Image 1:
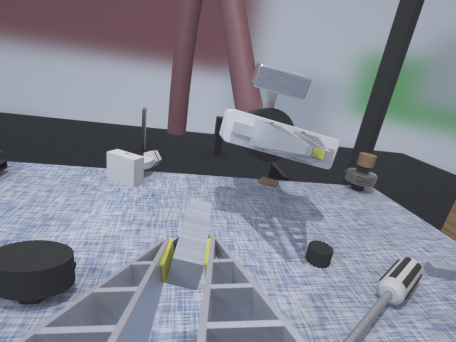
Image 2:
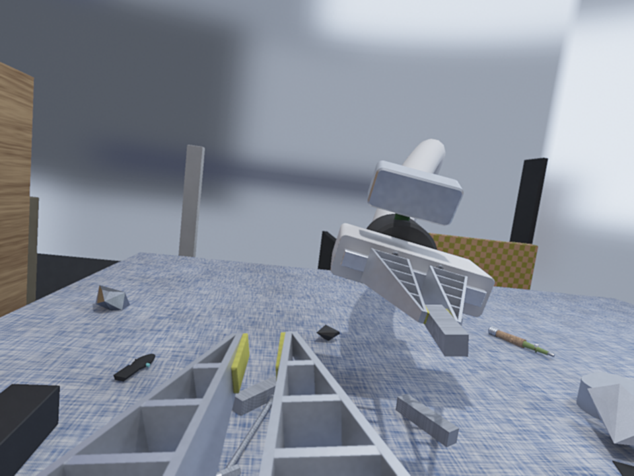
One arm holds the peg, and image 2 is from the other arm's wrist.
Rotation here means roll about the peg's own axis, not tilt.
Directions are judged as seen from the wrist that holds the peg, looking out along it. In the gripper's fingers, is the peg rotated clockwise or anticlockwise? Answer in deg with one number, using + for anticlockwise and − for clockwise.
-18

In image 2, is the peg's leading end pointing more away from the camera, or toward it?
Toward

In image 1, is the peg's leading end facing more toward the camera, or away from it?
Away

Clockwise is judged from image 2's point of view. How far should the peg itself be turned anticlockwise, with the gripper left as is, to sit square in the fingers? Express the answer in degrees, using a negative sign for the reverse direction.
-18

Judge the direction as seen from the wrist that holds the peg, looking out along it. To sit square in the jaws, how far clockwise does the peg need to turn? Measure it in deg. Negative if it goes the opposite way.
-18

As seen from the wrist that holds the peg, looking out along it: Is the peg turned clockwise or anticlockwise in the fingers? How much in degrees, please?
18° clockwise
